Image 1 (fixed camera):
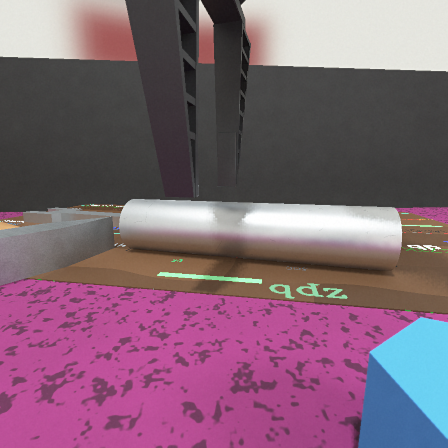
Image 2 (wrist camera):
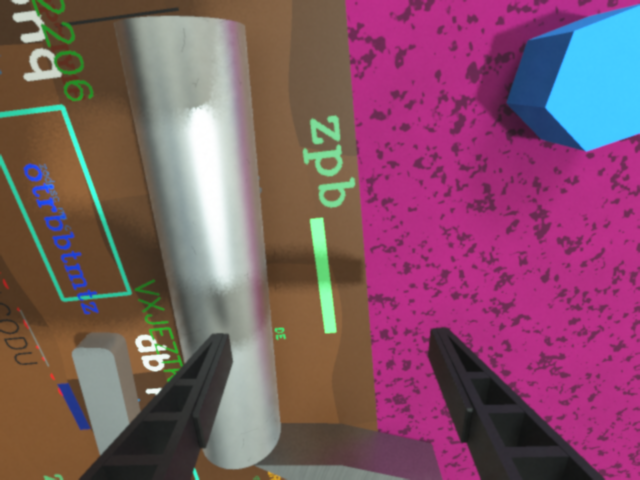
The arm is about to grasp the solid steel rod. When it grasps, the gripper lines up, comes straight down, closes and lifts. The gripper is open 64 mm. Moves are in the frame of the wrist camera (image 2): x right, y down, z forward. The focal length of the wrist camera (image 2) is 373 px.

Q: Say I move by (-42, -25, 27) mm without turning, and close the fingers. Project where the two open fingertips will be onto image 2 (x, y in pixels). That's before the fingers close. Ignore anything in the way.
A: (141, 265) and (301, 261)

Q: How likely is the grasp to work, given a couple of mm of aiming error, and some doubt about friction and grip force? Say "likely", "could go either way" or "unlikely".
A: likely

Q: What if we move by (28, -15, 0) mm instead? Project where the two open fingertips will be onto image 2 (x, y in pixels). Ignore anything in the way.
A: (316, 301) and (514, 295)

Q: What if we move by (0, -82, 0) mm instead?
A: (231, 96) and (428, 89)

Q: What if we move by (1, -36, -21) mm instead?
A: (218, 235) and (456, 228)
